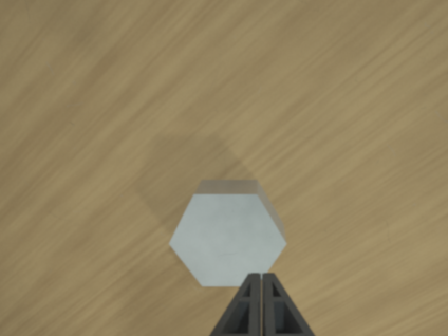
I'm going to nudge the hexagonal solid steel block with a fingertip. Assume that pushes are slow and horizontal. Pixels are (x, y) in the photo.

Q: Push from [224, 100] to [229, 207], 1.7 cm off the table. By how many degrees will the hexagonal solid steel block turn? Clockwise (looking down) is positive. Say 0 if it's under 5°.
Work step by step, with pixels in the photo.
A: In the photo, it goes mostly down.
The center of mass is at [229, 233].
The push's line passes through the center of mass.
Pushing down, through the center of mass, slides it with almost no turn.
Answer: 0
